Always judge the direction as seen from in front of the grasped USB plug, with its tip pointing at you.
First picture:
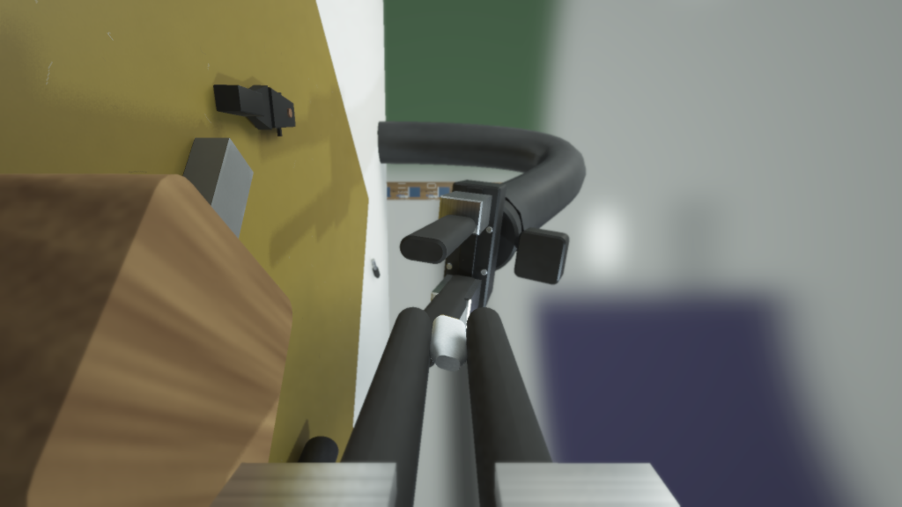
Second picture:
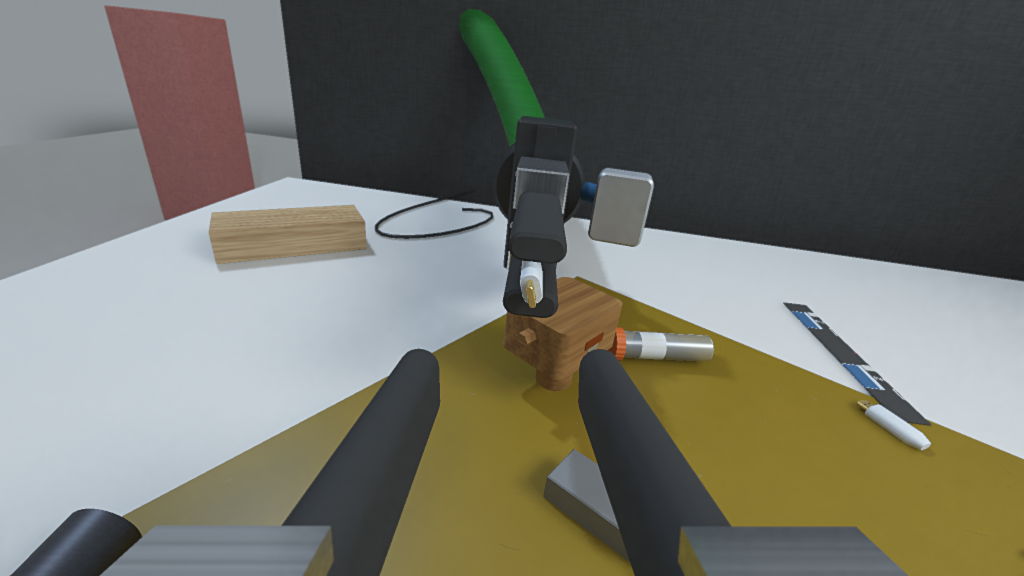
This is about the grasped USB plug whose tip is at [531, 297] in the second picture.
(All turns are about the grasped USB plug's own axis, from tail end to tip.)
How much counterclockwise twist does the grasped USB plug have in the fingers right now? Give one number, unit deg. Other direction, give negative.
17
